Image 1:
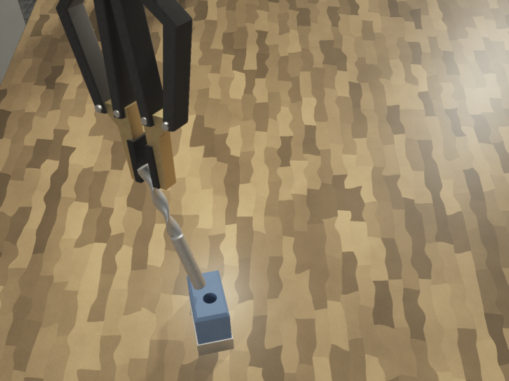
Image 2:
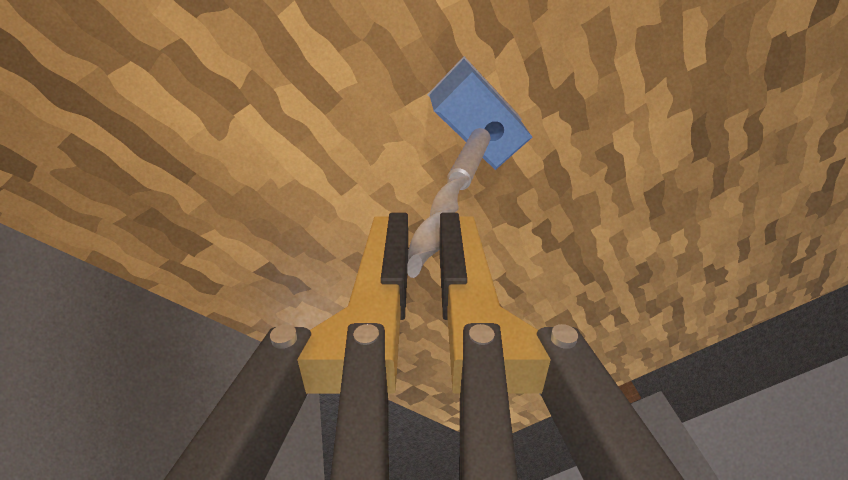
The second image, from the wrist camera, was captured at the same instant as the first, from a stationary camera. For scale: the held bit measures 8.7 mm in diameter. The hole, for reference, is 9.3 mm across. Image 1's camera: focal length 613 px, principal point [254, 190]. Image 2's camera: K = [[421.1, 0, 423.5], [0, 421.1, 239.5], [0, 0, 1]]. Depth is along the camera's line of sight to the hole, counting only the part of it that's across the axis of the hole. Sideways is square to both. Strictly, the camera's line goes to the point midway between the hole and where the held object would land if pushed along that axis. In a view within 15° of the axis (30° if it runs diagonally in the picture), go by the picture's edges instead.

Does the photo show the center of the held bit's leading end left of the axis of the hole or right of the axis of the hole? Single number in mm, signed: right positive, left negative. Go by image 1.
-5

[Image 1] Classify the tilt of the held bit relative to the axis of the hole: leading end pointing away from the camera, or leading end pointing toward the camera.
Toward

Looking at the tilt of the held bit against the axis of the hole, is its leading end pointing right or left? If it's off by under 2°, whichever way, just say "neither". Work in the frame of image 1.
Right

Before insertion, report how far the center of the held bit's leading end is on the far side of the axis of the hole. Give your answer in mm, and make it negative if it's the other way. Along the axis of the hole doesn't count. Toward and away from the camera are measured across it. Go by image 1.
5

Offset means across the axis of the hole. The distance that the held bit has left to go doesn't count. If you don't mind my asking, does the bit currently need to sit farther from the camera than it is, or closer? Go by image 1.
closer
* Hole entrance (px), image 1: [209, 298]
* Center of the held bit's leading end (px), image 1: [200, 286]
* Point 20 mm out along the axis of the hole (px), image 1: [207, 276]
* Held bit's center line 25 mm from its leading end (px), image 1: [185, 255]
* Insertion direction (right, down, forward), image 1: [0.03, 0.79, 0.62]
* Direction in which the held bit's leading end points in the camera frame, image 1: [0.34, 0.85, 0.40]
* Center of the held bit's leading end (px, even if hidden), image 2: [480, 137]
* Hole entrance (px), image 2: [493, 131]
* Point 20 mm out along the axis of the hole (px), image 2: [504, 150]
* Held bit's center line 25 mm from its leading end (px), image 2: [468, 161]
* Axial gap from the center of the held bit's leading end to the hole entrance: 7 mm
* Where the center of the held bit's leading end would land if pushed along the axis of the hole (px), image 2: [477, 131]
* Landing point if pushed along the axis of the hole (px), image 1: [201, 293]

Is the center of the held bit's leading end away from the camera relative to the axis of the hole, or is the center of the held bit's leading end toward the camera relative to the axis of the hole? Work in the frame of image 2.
Toward

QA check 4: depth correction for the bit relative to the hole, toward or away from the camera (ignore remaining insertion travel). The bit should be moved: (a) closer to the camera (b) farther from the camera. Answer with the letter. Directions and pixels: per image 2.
b
